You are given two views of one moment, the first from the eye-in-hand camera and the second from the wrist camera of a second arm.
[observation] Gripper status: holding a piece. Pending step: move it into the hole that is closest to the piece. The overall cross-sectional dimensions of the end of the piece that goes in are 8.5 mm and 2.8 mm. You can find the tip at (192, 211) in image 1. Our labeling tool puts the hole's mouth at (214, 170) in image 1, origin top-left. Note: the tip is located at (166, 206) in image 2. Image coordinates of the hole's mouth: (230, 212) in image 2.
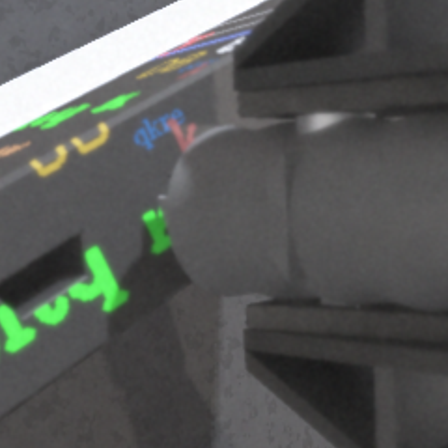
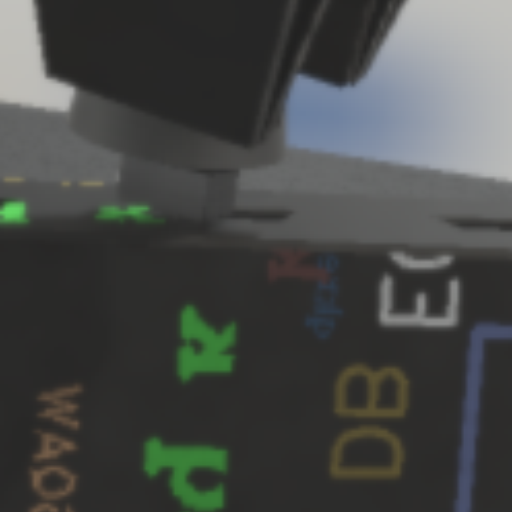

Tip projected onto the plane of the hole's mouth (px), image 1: (187, 212)
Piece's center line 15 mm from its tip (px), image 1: (326, 211)
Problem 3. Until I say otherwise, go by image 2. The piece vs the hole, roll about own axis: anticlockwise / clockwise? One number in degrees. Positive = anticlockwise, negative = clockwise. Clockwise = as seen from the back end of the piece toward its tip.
-25
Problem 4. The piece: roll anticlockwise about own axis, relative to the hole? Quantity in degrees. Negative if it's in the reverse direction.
-25
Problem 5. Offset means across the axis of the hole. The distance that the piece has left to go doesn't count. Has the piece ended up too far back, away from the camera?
No
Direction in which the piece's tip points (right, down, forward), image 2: [-0.15, 0.97, 0.20]
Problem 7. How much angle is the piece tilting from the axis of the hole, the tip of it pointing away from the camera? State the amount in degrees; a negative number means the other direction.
5
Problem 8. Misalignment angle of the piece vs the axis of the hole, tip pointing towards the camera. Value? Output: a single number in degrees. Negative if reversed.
-5
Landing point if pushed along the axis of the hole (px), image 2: (165, 216)
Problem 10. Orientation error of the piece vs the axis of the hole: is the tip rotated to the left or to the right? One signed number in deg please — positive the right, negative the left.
-5
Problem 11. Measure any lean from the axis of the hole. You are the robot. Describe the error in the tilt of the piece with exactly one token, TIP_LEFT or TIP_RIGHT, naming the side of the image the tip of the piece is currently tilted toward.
TIP_LEFT
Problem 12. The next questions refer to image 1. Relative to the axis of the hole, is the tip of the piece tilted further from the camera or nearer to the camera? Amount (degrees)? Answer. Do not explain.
6° nearer
